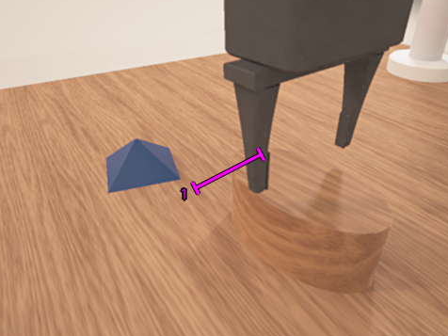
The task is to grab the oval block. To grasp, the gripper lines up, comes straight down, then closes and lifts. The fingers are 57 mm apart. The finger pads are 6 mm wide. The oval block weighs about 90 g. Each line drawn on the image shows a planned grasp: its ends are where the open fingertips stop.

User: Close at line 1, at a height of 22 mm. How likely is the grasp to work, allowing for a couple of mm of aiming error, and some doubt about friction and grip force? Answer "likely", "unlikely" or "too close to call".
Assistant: unlikely
